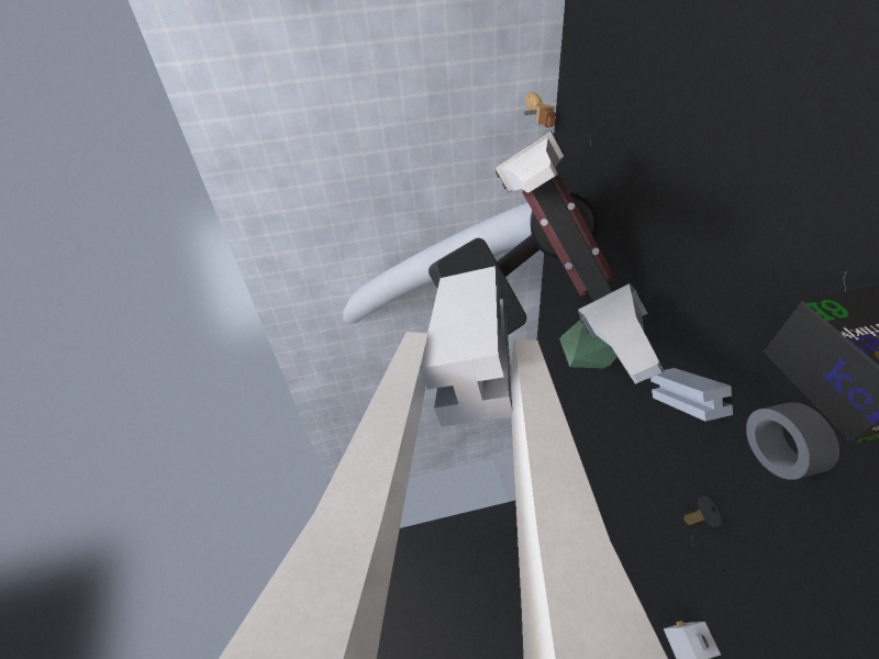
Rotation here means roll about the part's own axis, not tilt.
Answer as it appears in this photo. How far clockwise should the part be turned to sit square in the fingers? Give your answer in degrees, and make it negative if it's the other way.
17

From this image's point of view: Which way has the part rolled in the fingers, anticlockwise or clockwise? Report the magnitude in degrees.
anticlockwise, 17 degrees
